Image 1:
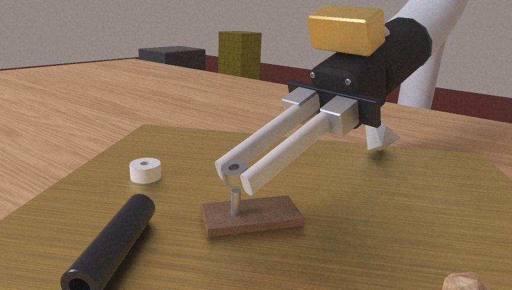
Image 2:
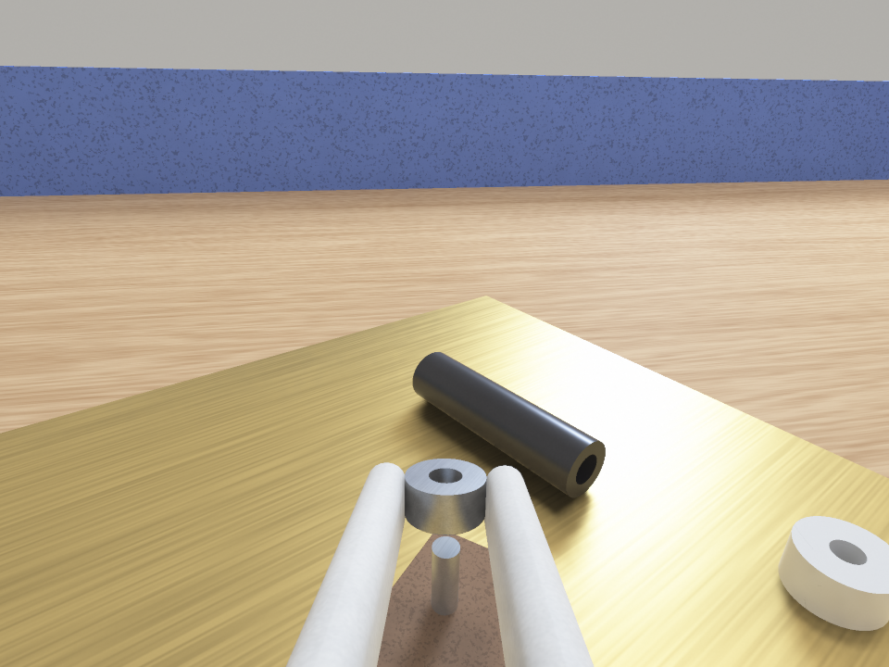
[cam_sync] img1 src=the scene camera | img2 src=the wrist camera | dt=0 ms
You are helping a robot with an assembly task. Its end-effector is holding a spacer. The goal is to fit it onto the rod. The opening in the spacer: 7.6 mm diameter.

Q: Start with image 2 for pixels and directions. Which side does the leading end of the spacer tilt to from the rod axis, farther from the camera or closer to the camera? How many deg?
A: Closer, 14°
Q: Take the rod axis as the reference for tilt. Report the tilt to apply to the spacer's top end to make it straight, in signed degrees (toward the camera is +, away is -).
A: +14°
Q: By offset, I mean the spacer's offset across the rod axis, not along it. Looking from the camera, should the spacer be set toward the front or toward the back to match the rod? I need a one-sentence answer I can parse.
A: It should be set toward the front.
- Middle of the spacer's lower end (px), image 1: [236, 178]
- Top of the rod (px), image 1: [236, 190]
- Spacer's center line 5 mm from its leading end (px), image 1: [235, 172]
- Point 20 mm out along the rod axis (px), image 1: [236, 163]
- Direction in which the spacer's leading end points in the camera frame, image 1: [0.13, 0.86, 0.49]
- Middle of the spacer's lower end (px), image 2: [444, 513]
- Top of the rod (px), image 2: [446, 547]
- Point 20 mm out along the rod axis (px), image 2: [447, 479]
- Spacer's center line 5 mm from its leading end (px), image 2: [445, 493]
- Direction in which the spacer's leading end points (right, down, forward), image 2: [-0.02, 0.98, 0.20]
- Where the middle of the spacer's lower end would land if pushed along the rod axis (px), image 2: [444, 545]
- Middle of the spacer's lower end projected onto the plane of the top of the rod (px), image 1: [235, 191]
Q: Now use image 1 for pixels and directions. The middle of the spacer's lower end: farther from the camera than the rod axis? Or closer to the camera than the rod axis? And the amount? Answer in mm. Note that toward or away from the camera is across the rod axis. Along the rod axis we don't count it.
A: Closer, 0.7 mm
